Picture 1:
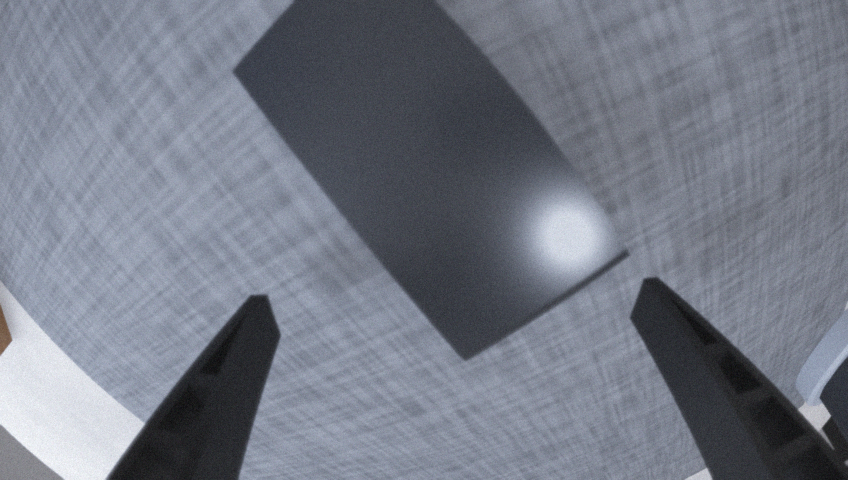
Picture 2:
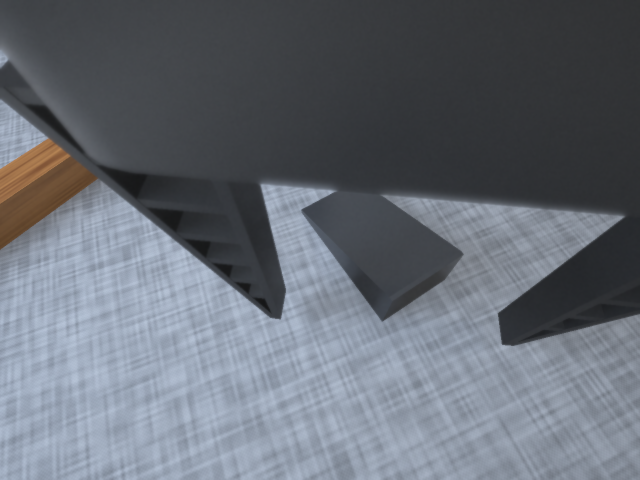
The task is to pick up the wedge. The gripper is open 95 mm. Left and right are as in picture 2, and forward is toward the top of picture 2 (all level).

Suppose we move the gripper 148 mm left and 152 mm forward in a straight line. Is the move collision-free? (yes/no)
no
